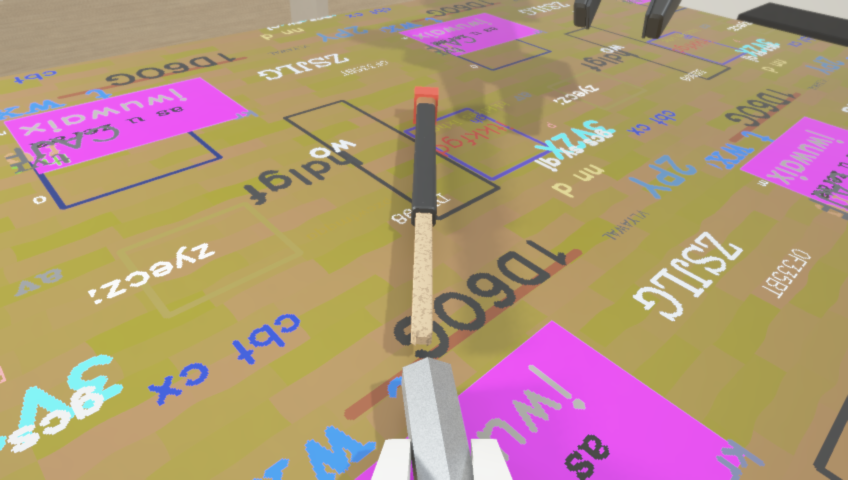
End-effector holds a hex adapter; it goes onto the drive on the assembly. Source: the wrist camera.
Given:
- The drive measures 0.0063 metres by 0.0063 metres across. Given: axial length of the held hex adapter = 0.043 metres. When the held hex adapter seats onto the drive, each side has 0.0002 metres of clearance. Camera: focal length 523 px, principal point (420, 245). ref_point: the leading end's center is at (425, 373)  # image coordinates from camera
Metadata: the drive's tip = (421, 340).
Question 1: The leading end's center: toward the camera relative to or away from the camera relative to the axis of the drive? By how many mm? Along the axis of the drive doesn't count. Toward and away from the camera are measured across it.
Away, 0.1 mm
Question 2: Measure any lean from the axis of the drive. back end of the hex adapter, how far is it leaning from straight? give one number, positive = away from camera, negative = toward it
+3°
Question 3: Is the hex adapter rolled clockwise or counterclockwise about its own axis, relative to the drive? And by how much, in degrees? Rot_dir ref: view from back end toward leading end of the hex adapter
Clockwise, 1 deg
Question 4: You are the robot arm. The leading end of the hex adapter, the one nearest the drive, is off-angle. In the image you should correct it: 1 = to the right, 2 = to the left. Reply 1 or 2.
1
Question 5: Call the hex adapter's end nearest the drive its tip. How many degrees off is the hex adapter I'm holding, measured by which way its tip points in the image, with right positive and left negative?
-9°
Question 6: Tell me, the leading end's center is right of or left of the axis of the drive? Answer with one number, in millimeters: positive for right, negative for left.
1.4
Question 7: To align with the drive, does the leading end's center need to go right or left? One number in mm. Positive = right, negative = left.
-1.4
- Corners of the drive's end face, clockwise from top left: (413, 334), (430, 335), (429, 346), (412, 345)
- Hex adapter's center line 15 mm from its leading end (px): (433, 421)
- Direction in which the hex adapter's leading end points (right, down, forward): [-0.14, -0.66, 0.74]
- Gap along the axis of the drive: 11.9 mm
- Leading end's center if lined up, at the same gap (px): (420, 372)
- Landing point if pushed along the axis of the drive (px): (425, 341)
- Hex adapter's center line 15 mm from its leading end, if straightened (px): (425, 420)
